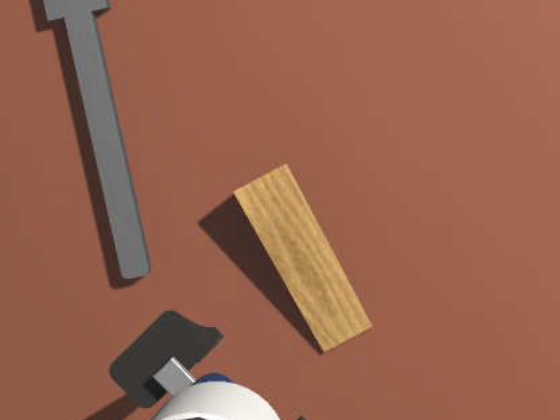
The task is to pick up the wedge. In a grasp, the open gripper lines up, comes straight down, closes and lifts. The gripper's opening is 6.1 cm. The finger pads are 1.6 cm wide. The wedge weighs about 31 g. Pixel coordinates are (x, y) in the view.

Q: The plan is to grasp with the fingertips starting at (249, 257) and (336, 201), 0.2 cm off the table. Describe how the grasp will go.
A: It's held firmly, and lifts cleanly.
